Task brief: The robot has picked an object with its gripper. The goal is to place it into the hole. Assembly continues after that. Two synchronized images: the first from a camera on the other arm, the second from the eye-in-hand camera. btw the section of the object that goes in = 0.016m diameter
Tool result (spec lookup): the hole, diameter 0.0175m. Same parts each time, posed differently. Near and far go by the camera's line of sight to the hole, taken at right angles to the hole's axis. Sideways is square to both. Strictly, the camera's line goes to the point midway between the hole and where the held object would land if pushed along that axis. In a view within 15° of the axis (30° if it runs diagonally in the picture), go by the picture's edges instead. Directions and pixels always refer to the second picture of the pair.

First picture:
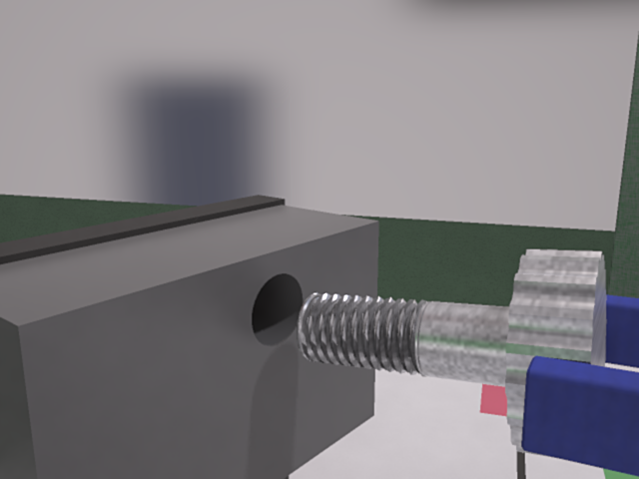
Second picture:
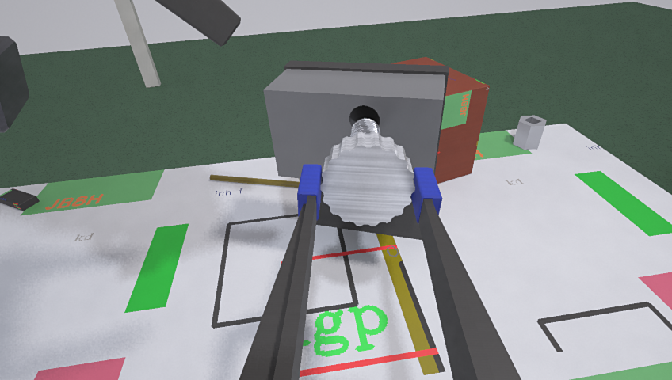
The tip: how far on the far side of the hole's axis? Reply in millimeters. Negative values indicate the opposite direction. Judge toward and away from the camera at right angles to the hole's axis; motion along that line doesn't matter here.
2
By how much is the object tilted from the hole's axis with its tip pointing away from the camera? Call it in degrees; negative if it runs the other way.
9
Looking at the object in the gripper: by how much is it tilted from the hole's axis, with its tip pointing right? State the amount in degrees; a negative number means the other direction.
-9
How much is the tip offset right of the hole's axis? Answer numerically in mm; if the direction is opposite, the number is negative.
3
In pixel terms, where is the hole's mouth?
[364, 120]
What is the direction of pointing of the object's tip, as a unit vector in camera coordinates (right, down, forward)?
[0.06, -0.52, 0.85]

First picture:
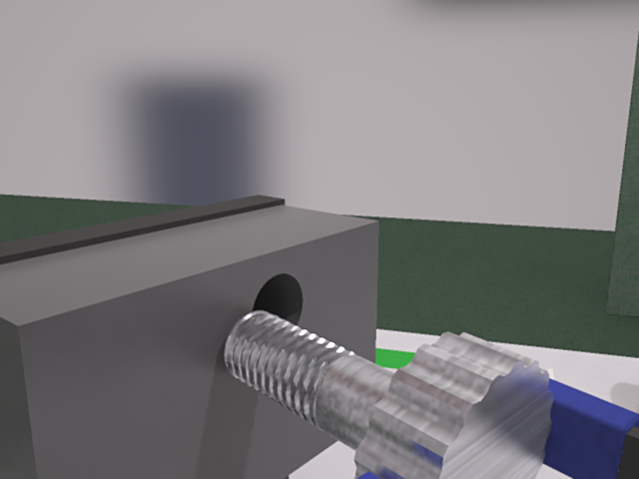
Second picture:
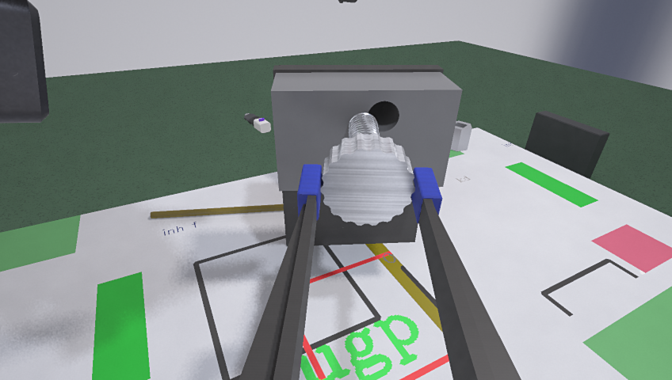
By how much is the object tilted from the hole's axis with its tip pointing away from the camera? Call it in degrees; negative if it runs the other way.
-1
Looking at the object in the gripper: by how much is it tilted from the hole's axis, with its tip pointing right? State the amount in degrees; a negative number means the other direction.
7
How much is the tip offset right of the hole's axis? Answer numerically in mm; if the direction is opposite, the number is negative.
-12
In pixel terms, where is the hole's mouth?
[383, 116]
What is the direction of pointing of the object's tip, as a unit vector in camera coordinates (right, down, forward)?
[0.03, -0.58, 0.82]
